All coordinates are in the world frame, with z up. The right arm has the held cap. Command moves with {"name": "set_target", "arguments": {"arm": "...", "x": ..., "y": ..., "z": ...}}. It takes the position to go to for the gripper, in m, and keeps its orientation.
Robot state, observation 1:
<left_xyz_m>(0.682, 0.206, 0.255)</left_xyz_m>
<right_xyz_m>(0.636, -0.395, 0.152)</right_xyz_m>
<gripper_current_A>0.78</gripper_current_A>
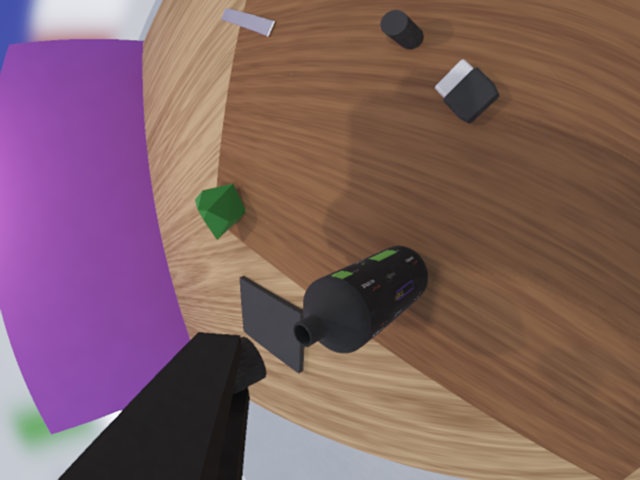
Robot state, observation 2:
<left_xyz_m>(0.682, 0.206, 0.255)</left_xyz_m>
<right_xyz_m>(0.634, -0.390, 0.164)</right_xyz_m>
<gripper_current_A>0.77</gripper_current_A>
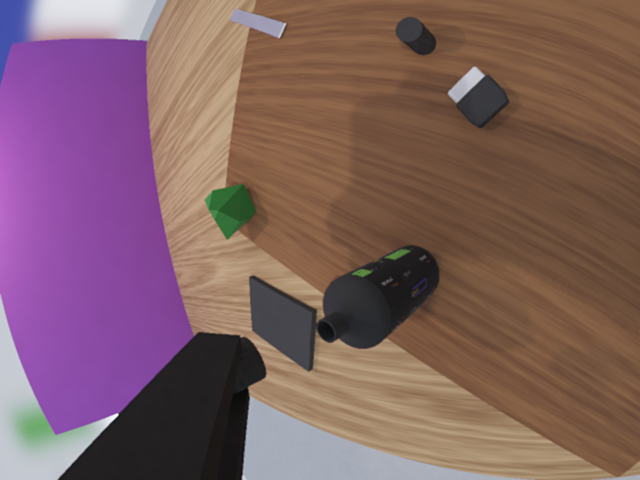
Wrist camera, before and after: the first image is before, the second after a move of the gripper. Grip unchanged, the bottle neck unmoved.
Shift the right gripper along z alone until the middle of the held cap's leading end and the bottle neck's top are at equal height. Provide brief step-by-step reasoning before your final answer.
Now at (0.634, -0.390, 0.164)
Move by (0.000, 0.000, -0.041)
x: 0.634 + 0.000 = 0.634
y: -0.390 + 0.000 = -0.390
z: 0.164 - 0.041 = 0.123
Final answer: {"name": "set_target", "arguments": {"arm": "right", "x": 0.634, "y": -0.390, "z": 0.123}}
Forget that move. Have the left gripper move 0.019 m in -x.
{"name": "set_target", "arguments": {"arm": "left", "x": 0.663, "y": 0.206, "z": 0.255}}
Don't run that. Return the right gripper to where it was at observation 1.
{"name": "set_target", "arguments": {"arm": "right", "x": 0.636, "y": -0.395, "z": 0.152}}
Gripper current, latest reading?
0.77 A
